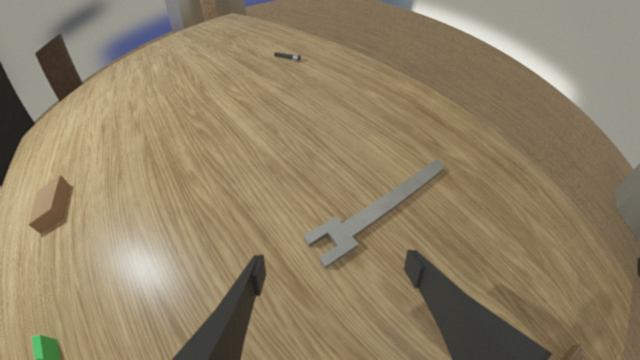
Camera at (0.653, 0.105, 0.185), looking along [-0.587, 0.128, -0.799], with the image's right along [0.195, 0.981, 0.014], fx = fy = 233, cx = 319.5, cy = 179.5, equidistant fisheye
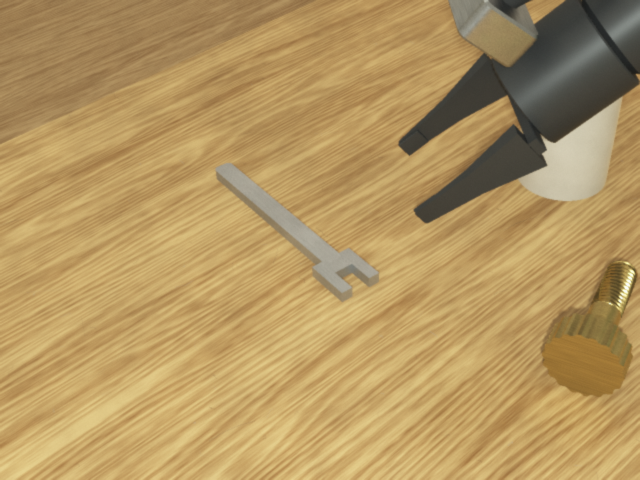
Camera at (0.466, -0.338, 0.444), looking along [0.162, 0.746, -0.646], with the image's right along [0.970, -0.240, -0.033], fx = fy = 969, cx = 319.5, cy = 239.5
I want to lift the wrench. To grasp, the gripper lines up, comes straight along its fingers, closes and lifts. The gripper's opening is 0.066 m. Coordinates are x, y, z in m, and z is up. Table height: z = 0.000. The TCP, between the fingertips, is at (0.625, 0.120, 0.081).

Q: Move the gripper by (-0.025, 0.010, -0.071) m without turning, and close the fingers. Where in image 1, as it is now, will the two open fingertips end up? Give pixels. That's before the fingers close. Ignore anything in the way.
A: (292, 258) and (376, 255)

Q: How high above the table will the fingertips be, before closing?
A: 0.009 m

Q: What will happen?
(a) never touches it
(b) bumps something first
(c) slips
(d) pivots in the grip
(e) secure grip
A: c

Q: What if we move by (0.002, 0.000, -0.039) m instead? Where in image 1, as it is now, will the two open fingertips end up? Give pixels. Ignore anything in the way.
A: (278, 285) and (385, 281)

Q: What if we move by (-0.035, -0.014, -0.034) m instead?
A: (249, 231) and (350, 230)

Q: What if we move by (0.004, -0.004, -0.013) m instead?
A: (262, 279) and (391, 275)

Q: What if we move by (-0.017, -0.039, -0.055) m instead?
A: (226, 270) and (318, 273)

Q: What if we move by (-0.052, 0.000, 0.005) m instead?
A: (256, 170) and (374, 169)

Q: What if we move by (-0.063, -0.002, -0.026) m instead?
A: (262, 187) and (357, 186)

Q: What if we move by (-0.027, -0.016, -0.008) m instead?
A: (236, 224) and (357, 223)

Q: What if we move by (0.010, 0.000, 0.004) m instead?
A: (266, 282) and (414, 275)
